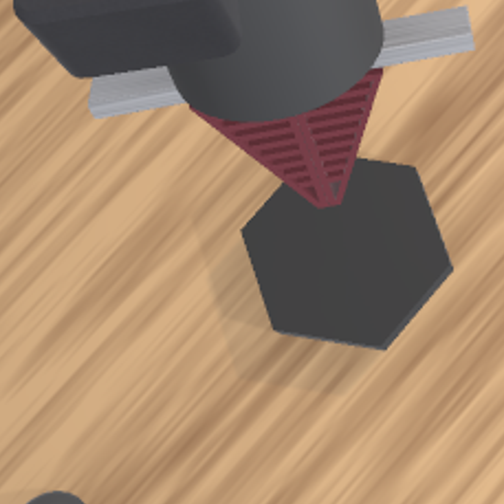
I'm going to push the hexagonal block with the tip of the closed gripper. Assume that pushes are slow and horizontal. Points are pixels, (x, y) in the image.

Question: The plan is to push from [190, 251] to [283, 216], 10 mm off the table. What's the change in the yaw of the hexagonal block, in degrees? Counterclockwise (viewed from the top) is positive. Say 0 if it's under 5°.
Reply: -15
